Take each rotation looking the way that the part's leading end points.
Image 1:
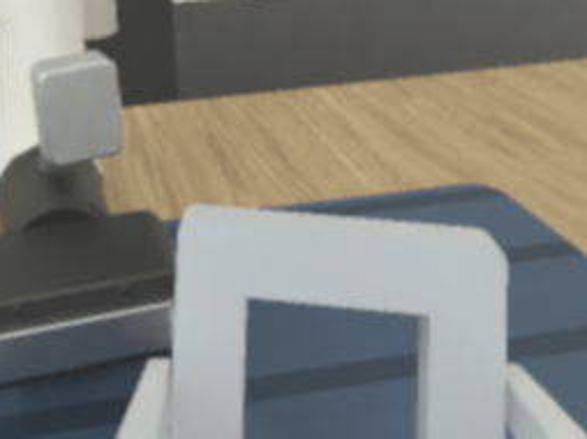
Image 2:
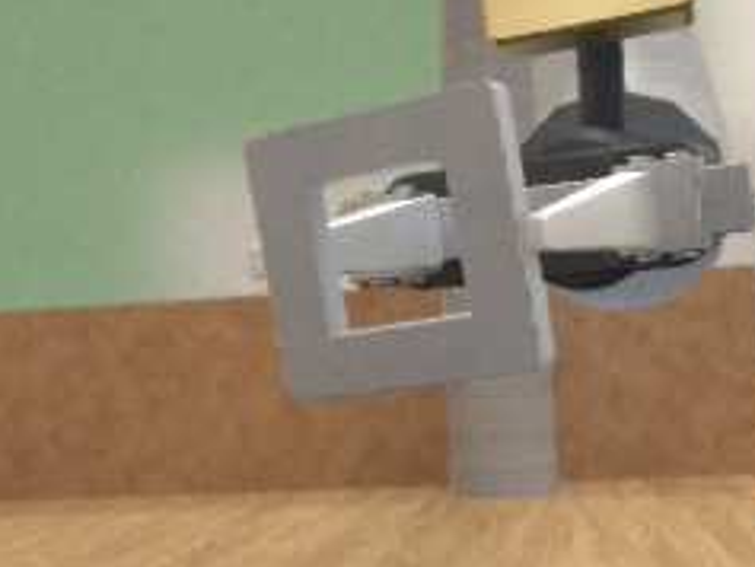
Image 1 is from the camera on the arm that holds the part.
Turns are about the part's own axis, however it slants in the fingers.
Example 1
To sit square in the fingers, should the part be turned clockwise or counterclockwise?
counterclockwise
